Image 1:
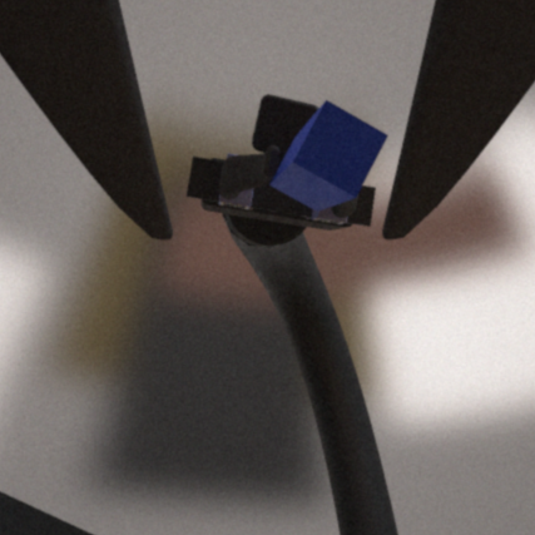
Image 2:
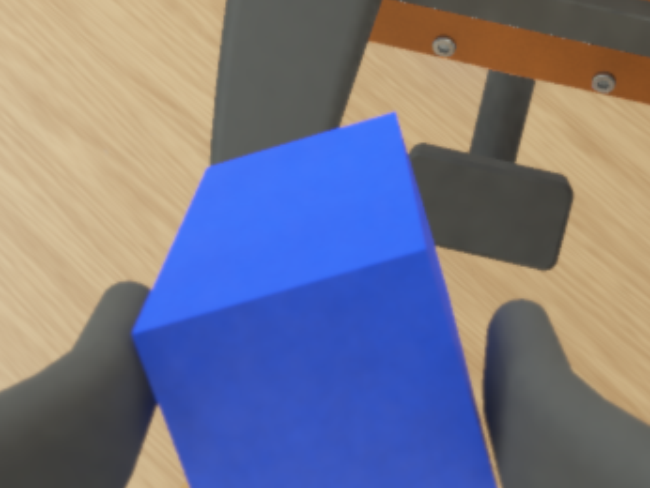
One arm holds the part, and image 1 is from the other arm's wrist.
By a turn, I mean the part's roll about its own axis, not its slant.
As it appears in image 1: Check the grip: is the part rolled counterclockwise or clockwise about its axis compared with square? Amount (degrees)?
clockwise, 20°
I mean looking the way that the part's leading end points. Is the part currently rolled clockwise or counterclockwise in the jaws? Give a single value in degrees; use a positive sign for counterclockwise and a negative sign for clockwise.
20
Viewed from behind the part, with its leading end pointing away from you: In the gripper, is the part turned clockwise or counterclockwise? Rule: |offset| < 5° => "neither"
counterclockwise
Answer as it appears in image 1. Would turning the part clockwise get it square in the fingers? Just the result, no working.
no
